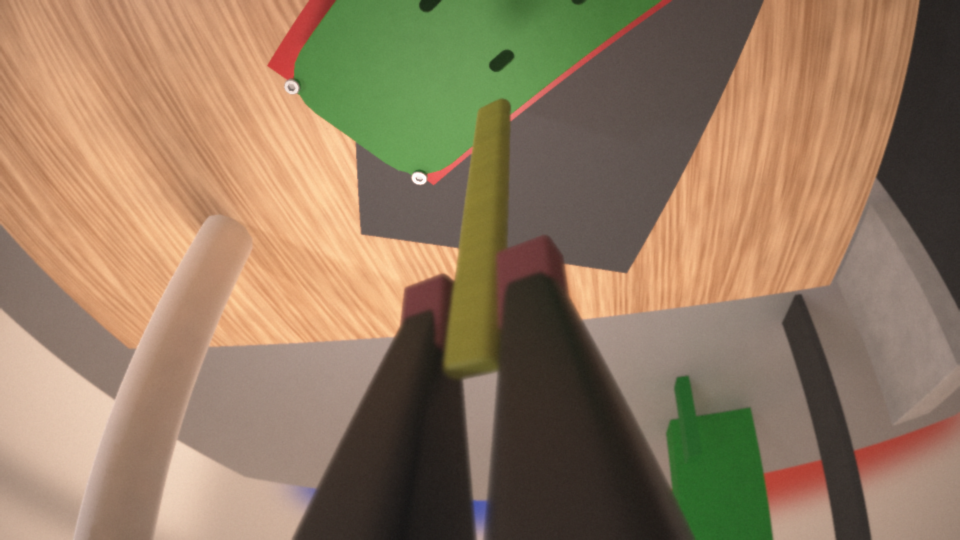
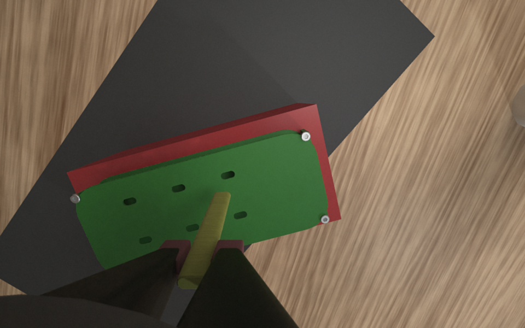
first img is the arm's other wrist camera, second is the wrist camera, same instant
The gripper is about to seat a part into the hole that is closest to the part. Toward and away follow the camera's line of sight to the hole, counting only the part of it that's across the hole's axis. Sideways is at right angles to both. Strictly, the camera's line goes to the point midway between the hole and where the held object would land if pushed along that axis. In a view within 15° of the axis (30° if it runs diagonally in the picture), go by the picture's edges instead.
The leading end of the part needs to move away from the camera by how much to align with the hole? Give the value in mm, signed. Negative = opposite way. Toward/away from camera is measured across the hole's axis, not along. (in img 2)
-1.3

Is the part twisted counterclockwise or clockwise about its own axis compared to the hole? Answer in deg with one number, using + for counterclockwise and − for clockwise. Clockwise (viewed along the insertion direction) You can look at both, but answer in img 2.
-15

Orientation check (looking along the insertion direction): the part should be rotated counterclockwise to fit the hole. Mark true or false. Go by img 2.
True

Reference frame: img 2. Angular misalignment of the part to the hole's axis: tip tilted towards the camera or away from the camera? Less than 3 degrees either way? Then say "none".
none

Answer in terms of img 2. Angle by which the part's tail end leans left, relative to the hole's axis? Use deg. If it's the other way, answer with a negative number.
0
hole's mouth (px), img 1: (501, 60)
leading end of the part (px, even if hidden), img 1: (494, 109)
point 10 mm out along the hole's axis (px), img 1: (500, 72)
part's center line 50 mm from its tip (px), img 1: (483, 234)
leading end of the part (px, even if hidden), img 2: (222, 195)
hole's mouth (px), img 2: (227, 175)
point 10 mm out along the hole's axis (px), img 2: (226, 179)
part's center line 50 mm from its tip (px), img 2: (208, 236)
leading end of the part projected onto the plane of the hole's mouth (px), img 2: (228, 177)
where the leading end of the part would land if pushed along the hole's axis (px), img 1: (498, 58)
